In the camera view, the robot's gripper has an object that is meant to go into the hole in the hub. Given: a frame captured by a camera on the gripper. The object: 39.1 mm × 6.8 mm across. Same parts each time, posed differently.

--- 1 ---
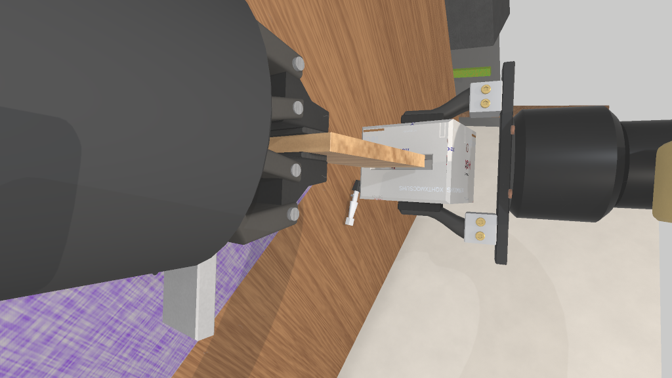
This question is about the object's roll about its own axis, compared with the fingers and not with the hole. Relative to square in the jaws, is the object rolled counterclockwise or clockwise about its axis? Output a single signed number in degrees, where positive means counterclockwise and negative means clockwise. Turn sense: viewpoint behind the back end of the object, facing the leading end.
0

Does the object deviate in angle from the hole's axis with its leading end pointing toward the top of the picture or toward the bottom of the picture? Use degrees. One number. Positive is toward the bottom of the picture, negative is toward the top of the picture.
0

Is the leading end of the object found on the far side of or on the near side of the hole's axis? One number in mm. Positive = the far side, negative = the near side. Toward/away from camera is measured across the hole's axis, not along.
-0.5

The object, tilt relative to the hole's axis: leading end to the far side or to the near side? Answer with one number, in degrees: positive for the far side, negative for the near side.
0
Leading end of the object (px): (393, 161)
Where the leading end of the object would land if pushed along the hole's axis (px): (400, 163)
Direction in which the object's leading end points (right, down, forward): [0.59, 0.01, 0.81]

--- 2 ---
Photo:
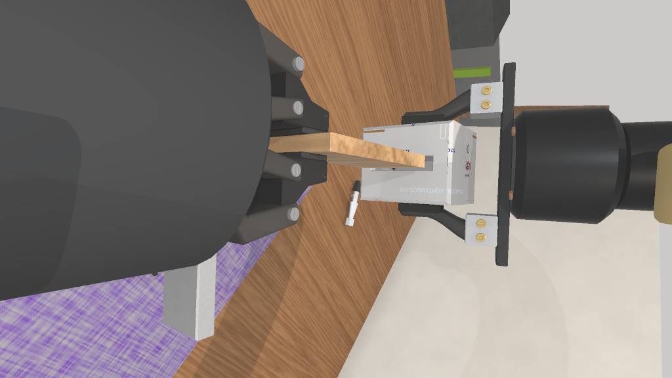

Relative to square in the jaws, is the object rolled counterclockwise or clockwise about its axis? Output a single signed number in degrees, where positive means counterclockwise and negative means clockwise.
0

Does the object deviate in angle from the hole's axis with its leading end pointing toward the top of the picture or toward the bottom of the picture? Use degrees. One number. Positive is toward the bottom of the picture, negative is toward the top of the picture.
0

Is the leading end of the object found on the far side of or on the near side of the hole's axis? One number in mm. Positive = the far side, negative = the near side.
0.0

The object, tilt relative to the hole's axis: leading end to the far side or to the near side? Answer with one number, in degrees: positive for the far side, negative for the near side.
0
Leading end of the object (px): (393, 162)
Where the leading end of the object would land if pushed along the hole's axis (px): (400, 163)
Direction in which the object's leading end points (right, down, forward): [0.59, 0.02, 0.81]

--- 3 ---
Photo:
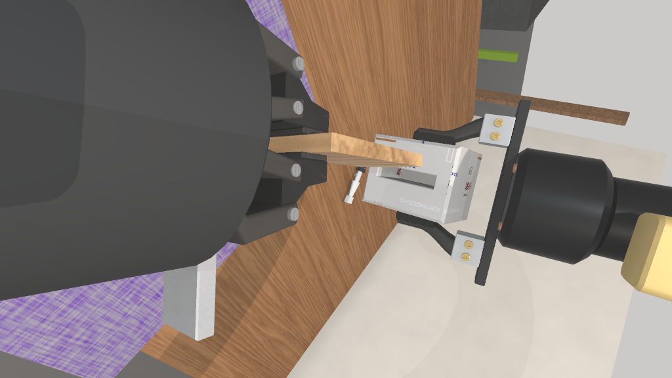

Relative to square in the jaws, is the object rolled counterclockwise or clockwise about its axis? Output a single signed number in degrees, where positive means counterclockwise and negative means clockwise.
0

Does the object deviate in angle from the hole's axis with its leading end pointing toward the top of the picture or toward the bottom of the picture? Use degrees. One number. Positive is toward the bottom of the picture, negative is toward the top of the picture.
0

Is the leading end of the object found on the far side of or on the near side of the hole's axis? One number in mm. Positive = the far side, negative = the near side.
-0.3

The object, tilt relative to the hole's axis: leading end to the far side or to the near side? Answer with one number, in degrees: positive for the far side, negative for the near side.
+1
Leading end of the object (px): (390, 161)
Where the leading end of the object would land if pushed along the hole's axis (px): (407, 164)
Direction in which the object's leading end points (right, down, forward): [0.58, 0.01, 0.82]

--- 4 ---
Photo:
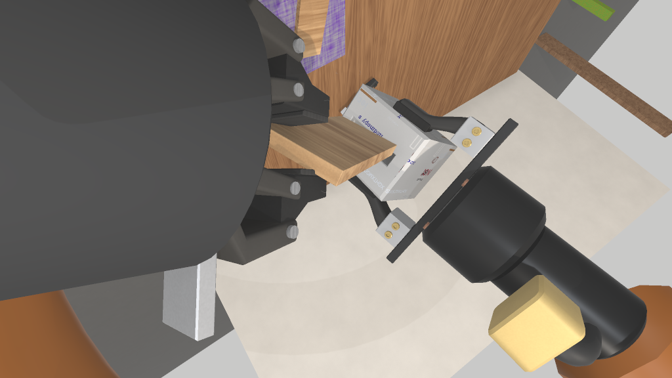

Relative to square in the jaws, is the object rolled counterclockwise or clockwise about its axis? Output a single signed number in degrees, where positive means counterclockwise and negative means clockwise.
-29

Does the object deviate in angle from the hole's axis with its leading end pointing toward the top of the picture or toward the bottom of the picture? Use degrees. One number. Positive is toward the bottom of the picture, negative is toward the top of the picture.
-8

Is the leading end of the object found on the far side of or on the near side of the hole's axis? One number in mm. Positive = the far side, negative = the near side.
-1.9

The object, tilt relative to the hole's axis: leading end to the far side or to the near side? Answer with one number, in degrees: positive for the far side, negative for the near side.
+16
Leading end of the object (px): (366, 135)
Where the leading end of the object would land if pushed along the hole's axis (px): (372, 136)
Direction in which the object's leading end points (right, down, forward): [0.39, -0.23, 0.89]

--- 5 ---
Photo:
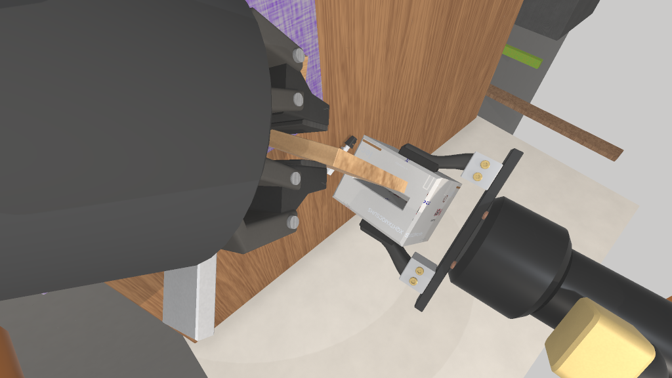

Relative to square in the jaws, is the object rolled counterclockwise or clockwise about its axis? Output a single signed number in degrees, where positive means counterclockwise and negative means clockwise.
-15

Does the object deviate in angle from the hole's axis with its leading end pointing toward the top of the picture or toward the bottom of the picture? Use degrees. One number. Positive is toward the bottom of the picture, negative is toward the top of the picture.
+4

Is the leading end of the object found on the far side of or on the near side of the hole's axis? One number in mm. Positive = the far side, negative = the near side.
-1.8

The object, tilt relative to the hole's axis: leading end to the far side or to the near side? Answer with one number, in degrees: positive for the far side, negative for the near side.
+4
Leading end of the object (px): (376, 178)
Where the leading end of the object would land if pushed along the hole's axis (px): (383, 179)
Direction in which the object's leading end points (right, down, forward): [0.47, 0.12, 0.88]

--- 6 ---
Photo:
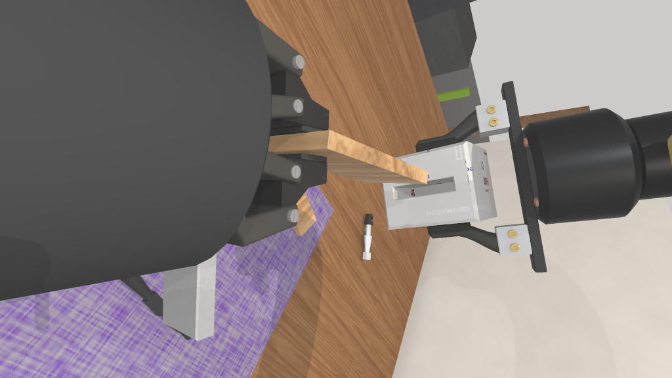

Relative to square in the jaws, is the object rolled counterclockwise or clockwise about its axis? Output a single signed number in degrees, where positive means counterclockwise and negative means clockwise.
0

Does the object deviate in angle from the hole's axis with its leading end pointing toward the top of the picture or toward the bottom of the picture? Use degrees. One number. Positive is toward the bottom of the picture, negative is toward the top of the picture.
+6

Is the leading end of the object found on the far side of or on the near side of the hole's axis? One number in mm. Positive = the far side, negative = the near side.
+5.8

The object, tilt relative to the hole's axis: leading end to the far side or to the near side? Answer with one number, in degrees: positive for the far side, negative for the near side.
-2
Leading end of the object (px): (395, 177)
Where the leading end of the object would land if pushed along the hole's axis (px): (414, 179)
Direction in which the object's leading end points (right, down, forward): [0.61, 0.13, 0.78]

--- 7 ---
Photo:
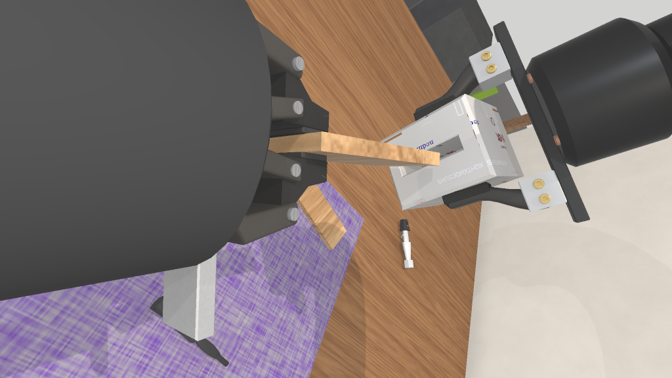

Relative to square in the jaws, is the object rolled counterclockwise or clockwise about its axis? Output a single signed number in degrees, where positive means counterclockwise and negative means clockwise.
0

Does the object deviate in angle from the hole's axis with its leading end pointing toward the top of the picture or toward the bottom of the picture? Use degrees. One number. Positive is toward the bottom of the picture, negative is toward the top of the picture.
+2

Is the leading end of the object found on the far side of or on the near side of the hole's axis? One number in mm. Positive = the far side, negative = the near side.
+5.7

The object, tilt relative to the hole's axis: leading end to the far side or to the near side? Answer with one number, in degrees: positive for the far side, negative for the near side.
-1
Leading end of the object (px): (408, 160)
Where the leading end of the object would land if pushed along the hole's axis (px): (419, 160)
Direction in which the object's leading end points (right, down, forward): [0.69, 0.01, 0.72]

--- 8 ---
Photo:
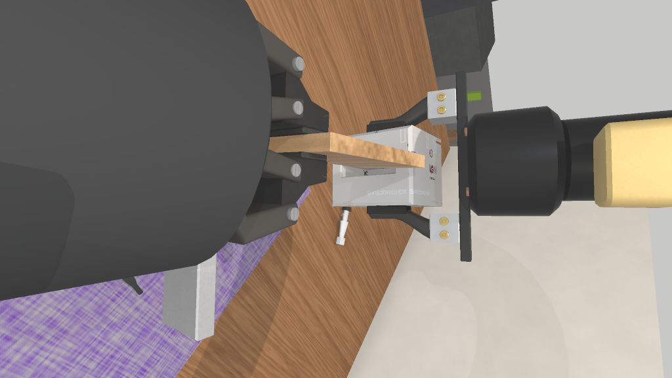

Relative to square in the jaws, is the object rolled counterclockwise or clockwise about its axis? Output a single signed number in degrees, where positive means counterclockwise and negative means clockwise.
0

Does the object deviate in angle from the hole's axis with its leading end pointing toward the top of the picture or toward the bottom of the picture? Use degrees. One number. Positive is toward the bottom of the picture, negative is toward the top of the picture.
-2

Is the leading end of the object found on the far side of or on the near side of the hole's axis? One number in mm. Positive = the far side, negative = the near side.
-21.4

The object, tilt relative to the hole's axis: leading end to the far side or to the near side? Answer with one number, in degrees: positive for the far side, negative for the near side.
+1
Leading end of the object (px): (393, 162)
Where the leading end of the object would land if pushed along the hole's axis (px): (398, 163)
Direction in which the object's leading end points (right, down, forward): [0.59, 0.02, 0.81]
